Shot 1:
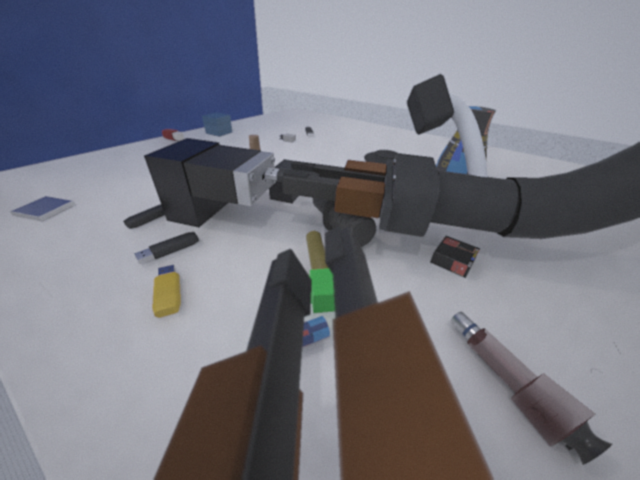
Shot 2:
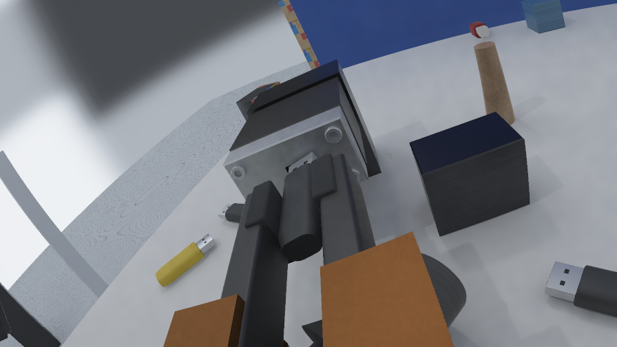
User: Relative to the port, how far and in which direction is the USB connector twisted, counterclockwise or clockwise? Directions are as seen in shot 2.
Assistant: It's twisted 11° counterclockwise.

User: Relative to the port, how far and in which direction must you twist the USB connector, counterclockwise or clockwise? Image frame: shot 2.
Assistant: Twist it 11° clockwise.

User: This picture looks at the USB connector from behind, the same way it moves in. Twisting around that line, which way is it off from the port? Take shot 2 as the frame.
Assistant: Counterclockwise.

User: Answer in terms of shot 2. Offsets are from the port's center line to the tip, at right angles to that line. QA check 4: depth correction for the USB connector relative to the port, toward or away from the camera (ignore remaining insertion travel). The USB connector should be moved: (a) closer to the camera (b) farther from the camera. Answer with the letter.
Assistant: b

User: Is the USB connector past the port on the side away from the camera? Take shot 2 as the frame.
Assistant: No

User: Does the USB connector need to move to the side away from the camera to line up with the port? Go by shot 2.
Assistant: Yes

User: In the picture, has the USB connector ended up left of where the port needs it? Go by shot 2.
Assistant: No

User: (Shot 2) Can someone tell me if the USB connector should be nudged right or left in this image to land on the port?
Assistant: It should be nudged left.

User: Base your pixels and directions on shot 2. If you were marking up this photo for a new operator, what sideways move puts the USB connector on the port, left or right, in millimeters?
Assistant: Left, 0.8 mm

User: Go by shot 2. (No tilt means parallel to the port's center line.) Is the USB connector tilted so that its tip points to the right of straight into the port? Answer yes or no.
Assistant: no

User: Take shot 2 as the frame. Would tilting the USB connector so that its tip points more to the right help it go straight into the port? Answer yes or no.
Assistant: yes

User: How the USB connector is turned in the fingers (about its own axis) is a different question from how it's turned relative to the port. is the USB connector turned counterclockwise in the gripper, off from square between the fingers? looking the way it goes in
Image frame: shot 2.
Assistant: yes

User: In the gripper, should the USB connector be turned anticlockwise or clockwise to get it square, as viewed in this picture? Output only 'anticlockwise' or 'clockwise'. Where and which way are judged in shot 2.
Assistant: clockwise
